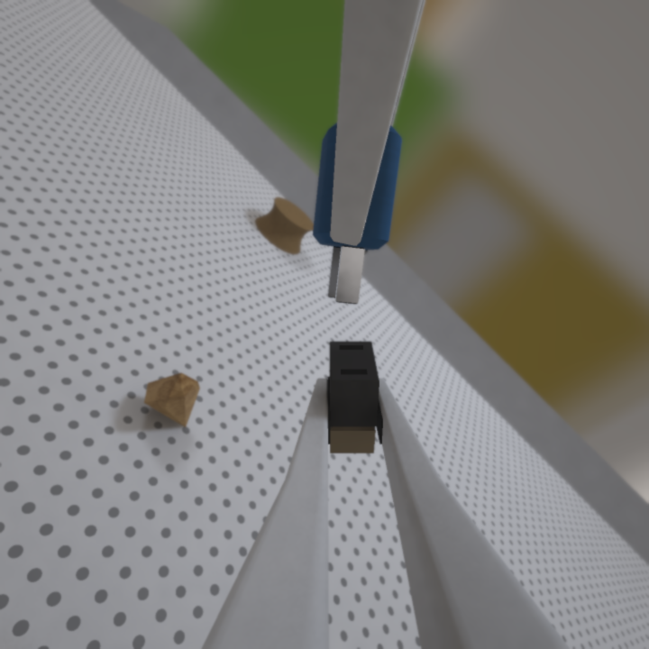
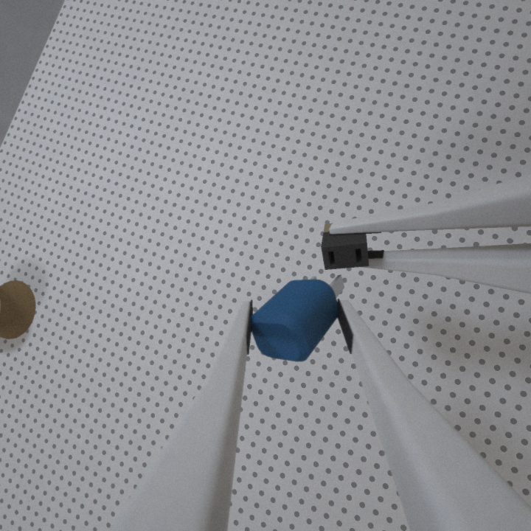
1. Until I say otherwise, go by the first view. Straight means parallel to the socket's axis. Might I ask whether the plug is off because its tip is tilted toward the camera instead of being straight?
Yes
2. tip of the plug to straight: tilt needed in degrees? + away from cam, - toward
+20°
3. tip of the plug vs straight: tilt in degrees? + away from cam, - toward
-20°
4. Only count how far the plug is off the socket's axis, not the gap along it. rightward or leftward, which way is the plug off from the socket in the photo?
leftward
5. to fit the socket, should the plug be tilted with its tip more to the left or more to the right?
right
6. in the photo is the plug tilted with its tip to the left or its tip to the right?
left
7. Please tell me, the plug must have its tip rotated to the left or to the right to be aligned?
To the right.
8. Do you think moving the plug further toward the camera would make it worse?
No
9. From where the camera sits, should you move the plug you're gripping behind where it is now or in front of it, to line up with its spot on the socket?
In front
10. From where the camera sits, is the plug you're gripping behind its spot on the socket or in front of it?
Behind
